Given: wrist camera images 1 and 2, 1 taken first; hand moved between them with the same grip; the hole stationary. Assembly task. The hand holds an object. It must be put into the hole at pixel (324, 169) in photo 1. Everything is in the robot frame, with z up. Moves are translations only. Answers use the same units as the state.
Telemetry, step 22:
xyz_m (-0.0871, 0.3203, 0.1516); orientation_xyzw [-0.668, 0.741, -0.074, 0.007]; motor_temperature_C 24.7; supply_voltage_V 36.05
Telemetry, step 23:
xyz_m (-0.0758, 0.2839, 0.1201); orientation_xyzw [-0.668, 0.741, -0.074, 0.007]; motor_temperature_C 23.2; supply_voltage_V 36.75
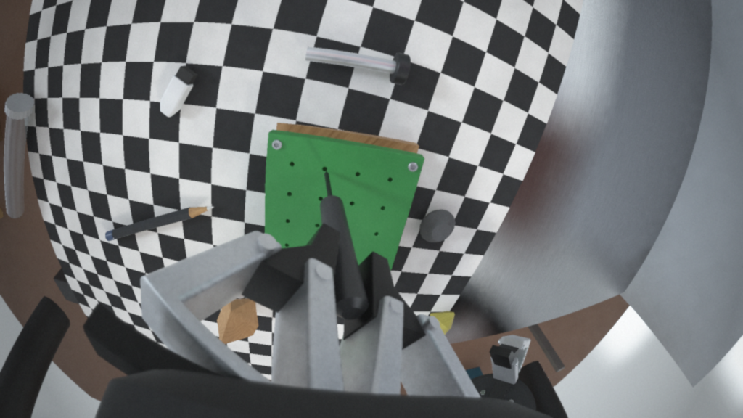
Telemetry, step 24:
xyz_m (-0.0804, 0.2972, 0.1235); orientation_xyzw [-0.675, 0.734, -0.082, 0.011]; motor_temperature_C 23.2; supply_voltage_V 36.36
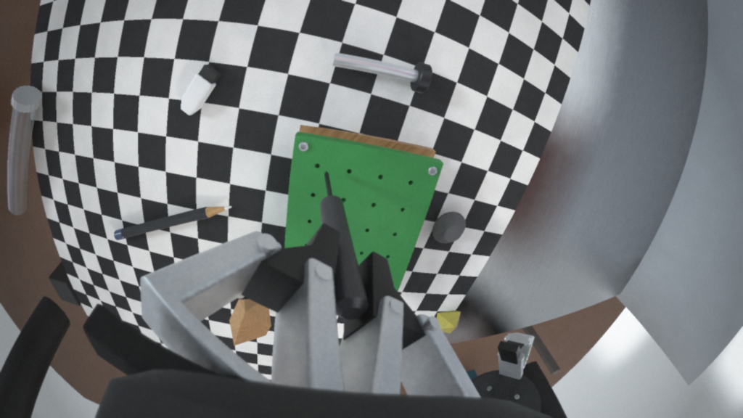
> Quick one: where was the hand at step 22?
(-0.0871, 0.3203, 0.1516)

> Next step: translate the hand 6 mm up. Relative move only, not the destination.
(0.0000, 0.0000, 0.0060)
